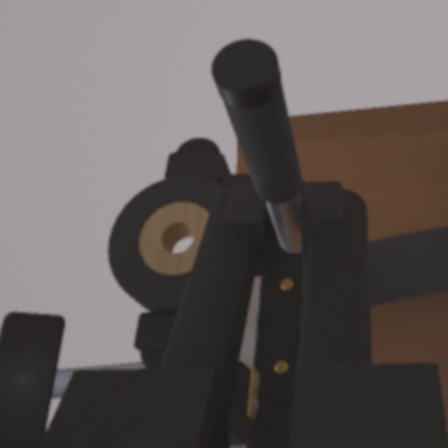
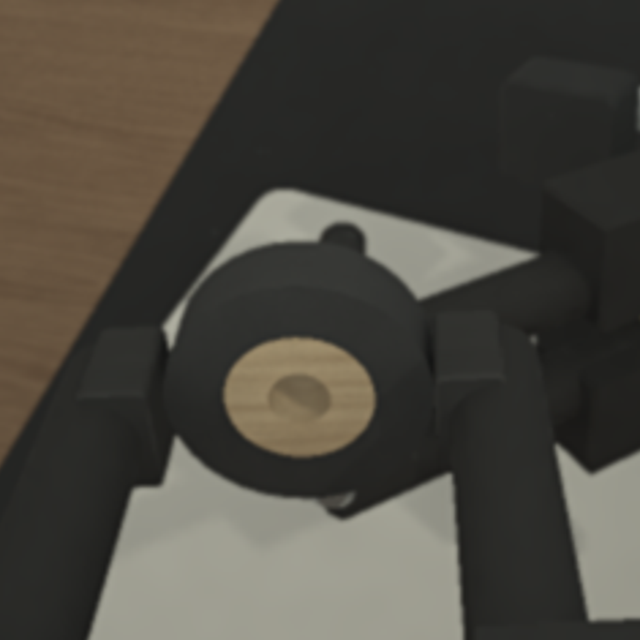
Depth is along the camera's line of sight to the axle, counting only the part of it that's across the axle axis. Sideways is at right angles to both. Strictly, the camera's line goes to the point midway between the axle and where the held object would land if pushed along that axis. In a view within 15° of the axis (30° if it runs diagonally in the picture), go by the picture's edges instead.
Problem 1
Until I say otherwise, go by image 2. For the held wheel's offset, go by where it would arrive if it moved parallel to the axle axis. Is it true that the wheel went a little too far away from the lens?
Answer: No

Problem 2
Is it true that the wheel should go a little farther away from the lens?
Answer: Yes

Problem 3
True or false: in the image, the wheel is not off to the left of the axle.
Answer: False

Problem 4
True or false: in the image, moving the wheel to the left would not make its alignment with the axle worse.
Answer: False

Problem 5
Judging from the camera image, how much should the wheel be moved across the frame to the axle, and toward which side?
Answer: 5.6 mm toward the right
